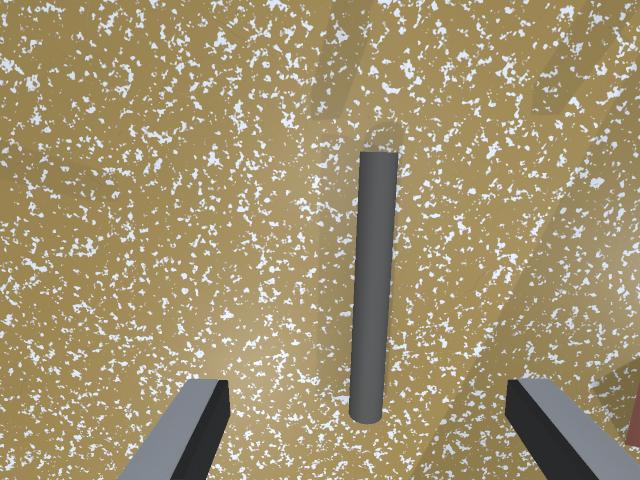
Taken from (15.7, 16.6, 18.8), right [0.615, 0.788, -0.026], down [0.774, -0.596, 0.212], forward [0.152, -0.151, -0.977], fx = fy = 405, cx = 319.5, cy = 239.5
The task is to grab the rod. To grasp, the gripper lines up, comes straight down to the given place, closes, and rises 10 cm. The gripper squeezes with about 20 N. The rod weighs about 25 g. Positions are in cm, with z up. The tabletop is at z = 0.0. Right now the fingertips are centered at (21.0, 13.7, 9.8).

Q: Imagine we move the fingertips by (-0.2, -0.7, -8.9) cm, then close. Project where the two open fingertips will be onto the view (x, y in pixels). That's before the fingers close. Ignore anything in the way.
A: (262, 289) and (408, 288)

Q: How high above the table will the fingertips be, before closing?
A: 0.8 cm

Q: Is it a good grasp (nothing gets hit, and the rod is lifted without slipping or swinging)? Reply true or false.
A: true
